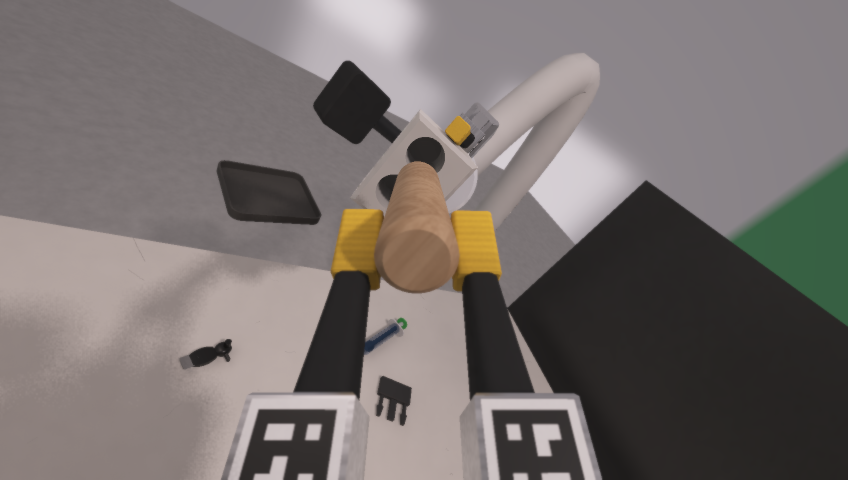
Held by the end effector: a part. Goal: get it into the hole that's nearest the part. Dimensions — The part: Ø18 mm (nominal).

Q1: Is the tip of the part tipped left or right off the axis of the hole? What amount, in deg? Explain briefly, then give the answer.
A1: Tip at [417, 182]
50 mm back along its center line: [417, 220]
If it were straight, that would be at [414, 227]
The difference has a component of 3.1 px right
At about 3.55 px/mm, that's 3.1 / 3.55 = 0.9 mm
Its back end leans asin(0.9 / 50) = 1° that way, so its tip points left
Answer: left, 1 degree
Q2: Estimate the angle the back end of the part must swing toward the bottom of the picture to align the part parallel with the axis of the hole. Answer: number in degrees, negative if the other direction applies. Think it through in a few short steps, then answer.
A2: Tip at [417, 182]
50 mm back along its center line: [417, 220]
If it were straight, that would be at [414, 227]
The difference has a component of 6.5 px toward the top of the picture
At about 3.3 px/mm, that's 6.5 / 3.3 = 2.0 mm
Its back end leans asin(2.0 / 50) = 2° that way, so its tip points toward the bottom of the picture
Answer: 2
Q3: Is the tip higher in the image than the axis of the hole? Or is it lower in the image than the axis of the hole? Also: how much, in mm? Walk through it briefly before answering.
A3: Tip at [417, 182], hole at [425, 157]
Gap along the axis ≈ 28.6 mm
Pushed straight in, it lands at [418, 167]
Its miss has a component of 10.5 px toward the bottom of the picture
Scale that way ≈ 2.0 px/mm
Offset = 10.5 / 2.0 = 5.2 mm
Answer: lower, 5.2 mm
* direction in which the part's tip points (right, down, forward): [-0.02, -0.38, 0.92]
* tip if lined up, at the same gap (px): [425, 169]
